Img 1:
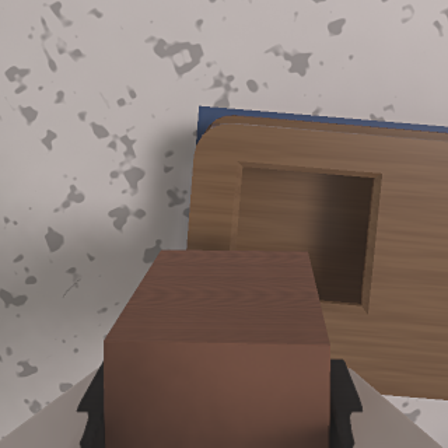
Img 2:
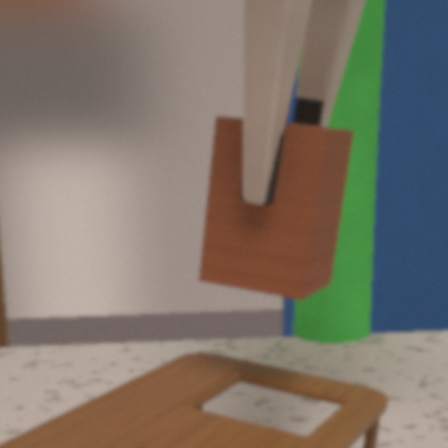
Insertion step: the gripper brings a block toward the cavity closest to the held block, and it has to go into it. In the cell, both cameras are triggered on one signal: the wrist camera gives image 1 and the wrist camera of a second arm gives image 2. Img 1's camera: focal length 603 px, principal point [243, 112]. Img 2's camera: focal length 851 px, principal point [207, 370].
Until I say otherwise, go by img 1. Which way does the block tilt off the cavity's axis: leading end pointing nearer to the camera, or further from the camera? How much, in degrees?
further, 2°

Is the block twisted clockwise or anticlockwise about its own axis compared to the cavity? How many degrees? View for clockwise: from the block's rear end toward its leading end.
anticlockwise, 5°

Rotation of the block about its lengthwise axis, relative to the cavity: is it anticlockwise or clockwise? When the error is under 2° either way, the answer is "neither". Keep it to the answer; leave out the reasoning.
anticlockwise

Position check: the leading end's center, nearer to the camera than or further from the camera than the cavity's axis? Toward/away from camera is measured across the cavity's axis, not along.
further

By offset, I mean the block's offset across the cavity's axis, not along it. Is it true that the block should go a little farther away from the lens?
No

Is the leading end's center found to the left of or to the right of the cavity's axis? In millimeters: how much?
left, 22.7 mm

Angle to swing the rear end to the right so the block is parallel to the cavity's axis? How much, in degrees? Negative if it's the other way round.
+2

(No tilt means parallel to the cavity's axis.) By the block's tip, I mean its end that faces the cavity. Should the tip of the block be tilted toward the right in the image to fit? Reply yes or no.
no

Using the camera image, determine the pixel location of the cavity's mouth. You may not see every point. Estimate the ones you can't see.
[303, 238]

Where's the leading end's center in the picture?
[234, 322]

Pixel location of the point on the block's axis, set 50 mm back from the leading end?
[219, 431]

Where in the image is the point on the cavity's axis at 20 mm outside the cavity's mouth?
[309, 258]

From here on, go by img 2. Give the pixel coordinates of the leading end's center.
[266, 282]

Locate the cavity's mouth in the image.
[269, 400]

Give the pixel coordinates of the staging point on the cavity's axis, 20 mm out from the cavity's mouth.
[275, 346]

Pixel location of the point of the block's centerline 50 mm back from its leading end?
[284, 142]

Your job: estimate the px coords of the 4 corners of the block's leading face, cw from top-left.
[198, 281], [236, 267], [330, 284], [302, 300]

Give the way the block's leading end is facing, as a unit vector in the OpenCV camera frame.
[-0.11, 0.95, 0.29]

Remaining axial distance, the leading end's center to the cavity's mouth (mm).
37.0 mm

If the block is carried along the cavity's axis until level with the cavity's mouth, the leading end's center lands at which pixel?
[258, 377]

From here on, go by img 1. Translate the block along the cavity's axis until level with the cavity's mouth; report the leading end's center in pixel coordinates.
[236, 274]

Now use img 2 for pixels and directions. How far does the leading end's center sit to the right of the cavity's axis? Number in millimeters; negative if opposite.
-5.0

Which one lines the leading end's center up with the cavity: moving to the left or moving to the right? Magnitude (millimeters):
right, 5.0 mm
